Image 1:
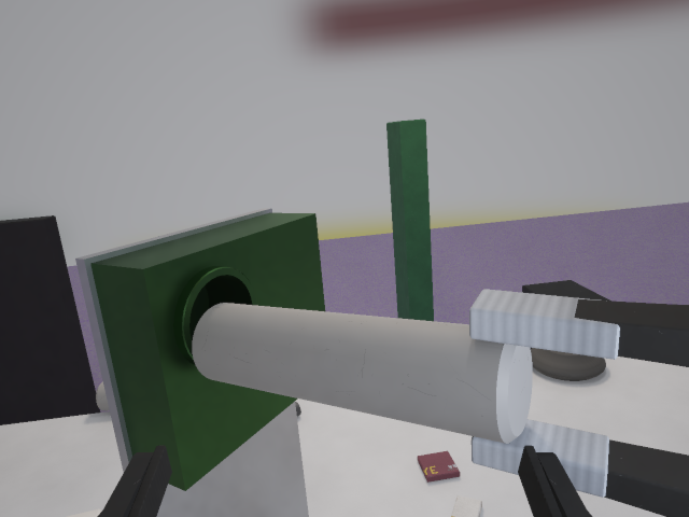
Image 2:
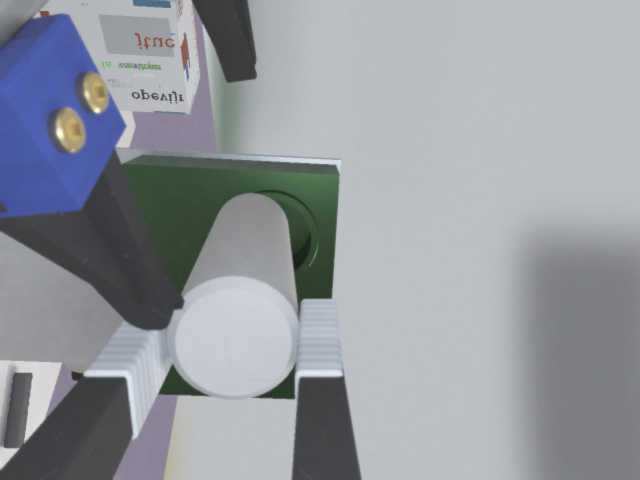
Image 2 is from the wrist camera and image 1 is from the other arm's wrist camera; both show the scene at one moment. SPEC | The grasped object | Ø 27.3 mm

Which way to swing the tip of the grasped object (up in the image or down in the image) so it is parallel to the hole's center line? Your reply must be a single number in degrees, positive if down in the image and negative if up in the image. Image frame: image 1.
-2.0

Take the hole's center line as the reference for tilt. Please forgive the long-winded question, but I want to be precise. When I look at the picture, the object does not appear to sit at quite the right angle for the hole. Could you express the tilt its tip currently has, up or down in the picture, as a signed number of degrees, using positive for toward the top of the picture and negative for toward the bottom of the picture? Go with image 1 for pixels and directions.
-2.0°

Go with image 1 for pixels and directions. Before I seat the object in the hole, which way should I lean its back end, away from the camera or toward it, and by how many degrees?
Away from the camera, by 2.9 degrees.

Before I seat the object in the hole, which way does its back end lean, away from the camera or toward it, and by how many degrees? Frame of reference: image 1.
Toward the camera, by 2.9 degrees.
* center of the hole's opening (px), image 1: (223, 317)
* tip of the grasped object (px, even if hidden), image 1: (219, 340)
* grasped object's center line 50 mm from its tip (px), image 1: (334, 358)
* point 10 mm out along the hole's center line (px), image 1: (244, 321)
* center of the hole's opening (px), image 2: (270, 239)
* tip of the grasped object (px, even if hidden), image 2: (252, 228)
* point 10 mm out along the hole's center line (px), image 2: (268, 247)
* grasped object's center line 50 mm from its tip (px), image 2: (246, 266)
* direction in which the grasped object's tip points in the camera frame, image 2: [-0.08, -0.24, 0.97]
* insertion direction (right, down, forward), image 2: [-0.02, -0.27, 0.96]
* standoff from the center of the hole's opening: 0.9 mm
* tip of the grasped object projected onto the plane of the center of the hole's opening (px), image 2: (252, 227)
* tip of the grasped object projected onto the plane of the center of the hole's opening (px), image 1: (217, 340)
